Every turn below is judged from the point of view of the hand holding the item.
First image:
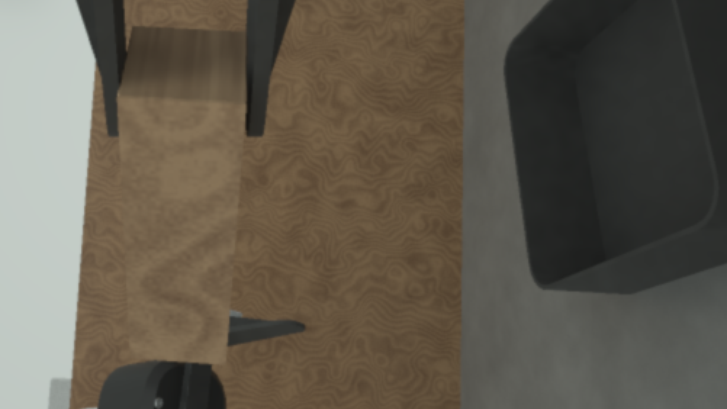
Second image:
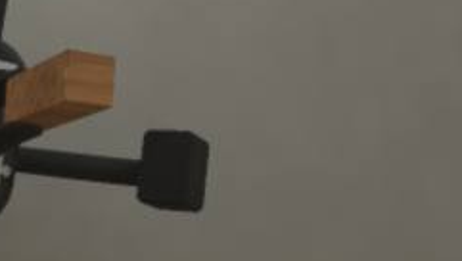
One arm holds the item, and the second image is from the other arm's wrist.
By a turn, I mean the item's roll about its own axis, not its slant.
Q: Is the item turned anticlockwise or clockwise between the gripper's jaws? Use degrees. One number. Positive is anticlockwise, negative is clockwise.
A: -4.0
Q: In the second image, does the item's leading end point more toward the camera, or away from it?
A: toward
